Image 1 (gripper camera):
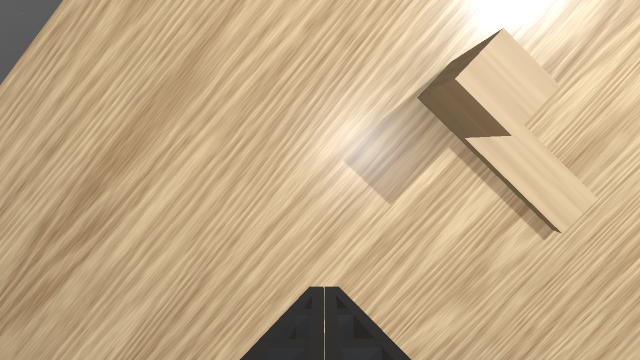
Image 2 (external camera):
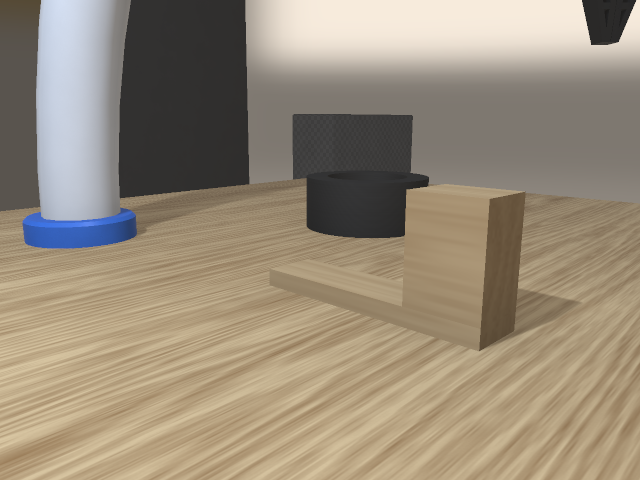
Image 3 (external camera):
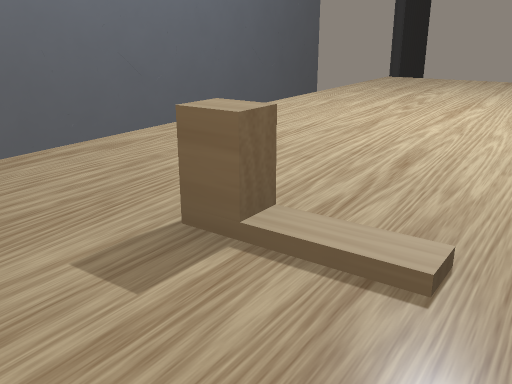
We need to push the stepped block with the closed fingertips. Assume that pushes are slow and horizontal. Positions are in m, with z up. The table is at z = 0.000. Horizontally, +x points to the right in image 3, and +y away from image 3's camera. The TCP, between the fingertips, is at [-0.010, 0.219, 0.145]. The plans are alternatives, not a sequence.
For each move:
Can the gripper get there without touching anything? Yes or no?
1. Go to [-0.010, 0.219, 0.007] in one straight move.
Yes
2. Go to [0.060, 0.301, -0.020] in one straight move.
No
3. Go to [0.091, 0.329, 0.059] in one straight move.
No
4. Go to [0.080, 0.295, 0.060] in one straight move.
No
